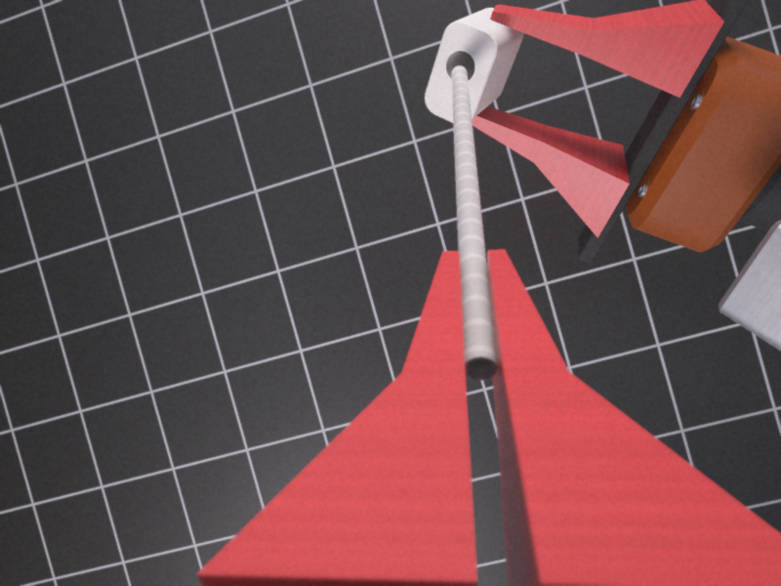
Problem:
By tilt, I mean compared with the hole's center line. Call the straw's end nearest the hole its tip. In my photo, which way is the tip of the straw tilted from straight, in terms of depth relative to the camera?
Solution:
Away from the camera

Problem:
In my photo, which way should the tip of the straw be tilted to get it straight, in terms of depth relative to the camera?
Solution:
Toward the camera

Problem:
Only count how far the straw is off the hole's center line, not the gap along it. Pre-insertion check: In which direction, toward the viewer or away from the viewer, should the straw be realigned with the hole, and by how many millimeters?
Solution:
Away from the viewer, 0.7 mm

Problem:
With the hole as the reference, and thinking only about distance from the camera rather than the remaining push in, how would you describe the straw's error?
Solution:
Closer to the camera than the target

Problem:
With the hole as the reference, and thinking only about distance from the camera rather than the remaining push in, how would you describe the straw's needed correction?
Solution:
Further from the camera

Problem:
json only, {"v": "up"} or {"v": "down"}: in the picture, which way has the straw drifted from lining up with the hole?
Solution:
{"v": "down"}

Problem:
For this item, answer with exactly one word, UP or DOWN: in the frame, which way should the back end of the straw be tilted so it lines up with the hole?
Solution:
UP
